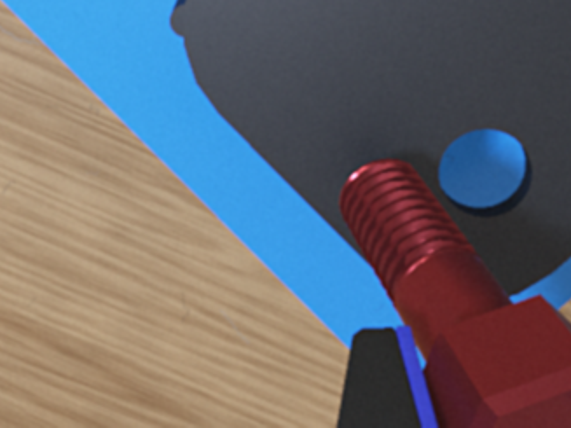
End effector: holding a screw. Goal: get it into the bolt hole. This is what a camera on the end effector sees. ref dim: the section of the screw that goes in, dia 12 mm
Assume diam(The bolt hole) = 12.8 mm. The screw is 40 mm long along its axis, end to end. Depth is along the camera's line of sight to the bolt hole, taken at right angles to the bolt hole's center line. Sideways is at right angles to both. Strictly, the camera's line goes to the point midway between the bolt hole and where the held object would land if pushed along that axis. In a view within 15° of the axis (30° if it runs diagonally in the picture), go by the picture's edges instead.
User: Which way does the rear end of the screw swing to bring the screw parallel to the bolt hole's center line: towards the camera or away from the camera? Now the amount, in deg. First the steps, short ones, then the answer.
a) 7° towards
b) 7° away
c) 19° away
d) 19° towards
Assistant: If it were straight, the screw would be seen about 24° from end-on
It's seen about 43° from end-on
Its rear end leans 43 - 24 = 19° away from the camera, so its leading end points towards the camera
Answer: d
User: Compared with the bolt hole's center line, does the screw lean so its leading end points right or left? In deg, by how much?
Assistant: 8° left
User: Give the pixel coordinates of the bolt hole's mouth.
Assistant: (485, 173)
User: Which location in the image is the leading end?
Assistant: (378, 194)
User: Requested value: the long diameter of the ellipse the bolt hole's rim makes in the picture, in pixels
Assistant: 93
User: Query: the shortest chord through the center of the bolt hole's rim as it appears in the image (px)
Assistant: 87
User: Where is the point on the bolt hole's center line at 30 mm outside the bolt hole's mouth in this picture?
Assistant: (556, 284)
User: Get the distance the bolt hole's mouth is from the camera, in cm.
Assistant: 14.0 cm
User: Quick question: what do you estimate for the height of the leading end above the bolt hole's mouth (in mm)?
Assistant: 6.9
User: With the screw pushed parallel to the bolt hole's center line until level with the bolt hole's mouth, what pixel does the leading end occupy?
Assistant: (372, 173)
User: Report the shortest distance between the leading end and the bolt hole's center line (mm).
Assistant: 15.7
